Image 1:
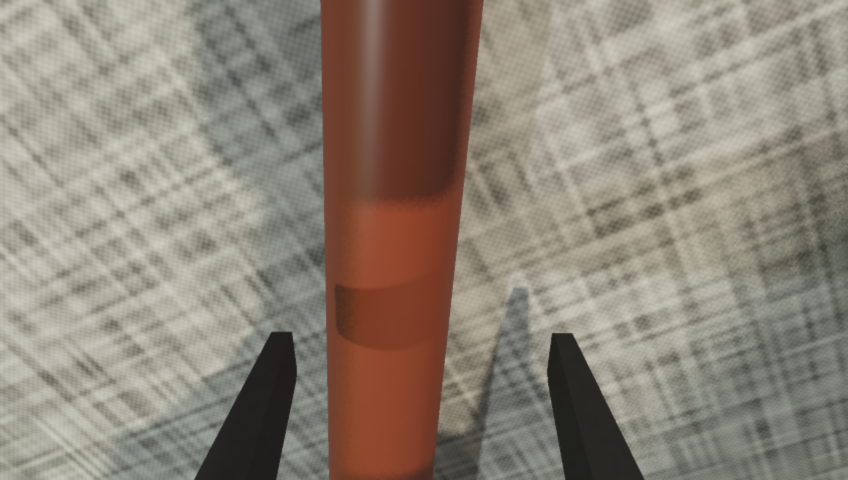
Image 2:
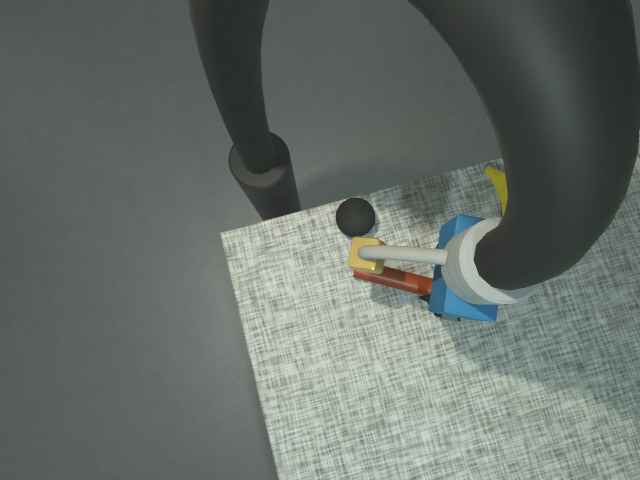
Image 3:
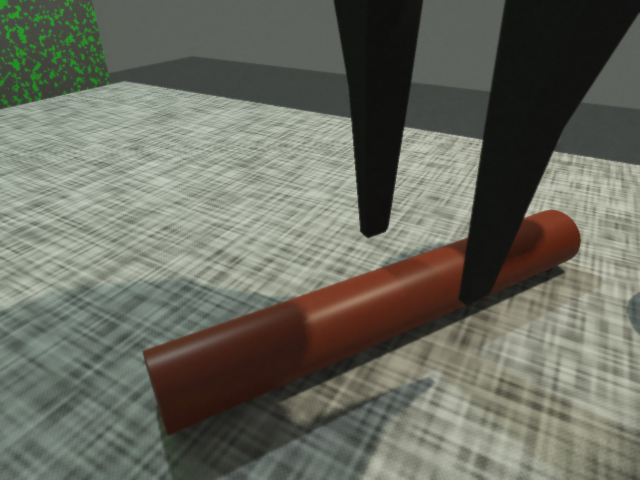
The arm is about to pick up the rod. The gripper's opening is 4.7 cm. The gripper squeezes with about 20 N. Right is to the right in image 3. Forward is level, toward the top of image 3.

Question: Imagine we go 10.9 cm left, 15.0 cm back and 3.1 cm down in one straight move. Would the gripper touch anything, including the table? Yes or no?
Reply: Yes
